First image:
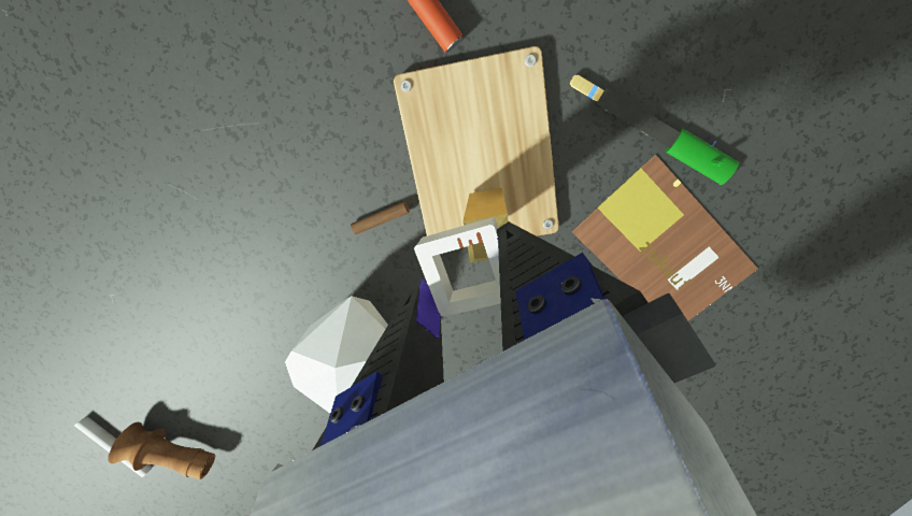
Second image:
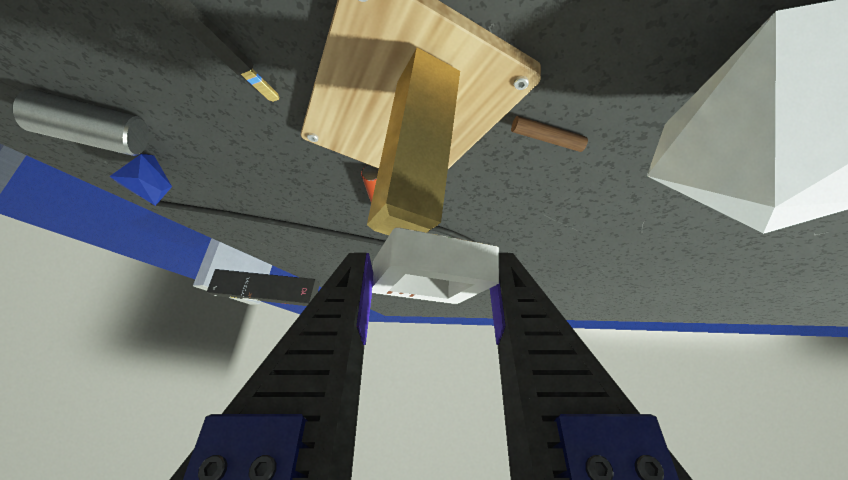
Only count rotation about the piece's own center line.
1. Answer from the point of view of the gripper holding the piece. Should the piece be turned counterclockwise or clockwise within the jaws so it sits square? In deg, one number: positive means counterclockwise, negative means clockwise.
19.2
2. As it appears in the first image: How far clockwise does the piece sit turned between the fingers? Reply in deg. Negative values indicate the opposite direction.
19.2
